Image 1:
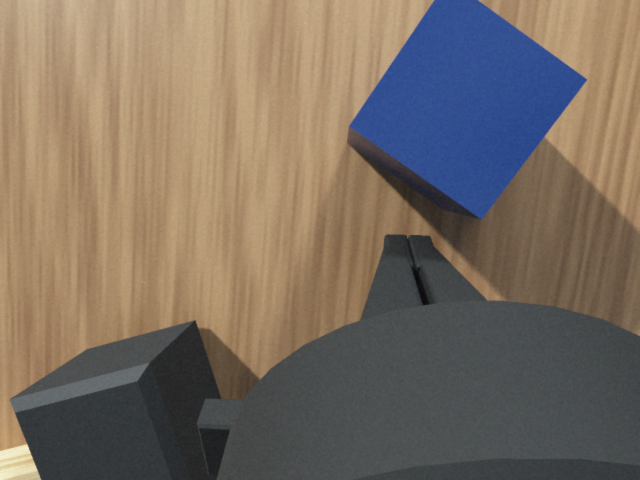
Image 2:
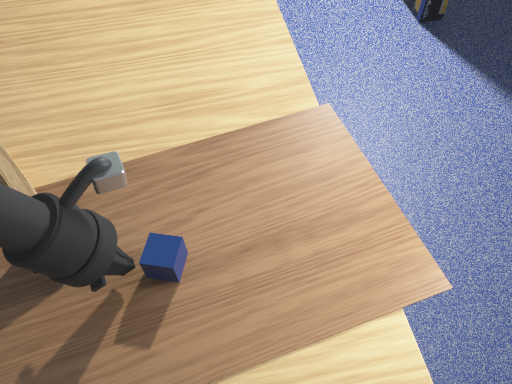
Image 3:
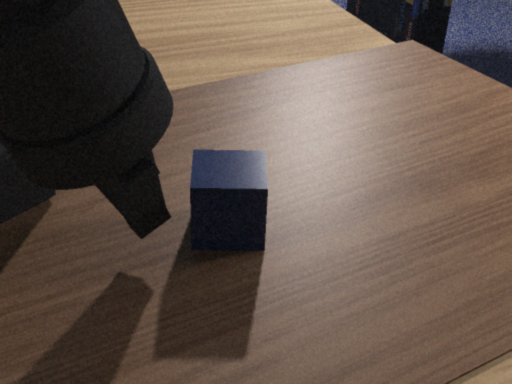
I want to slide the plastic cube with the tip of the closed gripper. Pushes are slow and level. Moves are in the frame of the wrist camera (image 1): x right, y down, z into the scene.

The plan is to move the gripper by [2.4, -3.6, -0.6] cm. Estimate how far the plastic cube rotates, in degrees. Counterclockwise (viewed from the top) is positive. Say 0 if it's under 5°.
51
